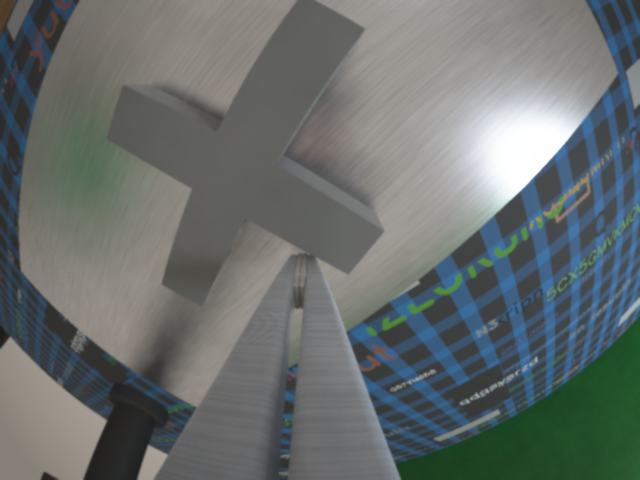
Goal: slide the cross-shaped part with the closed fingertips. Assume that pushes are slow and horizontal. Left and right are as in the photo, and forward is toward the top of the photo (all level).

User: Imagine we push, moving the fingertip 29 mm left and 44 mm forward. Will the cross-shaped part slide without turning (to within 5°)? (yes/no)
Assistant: yes
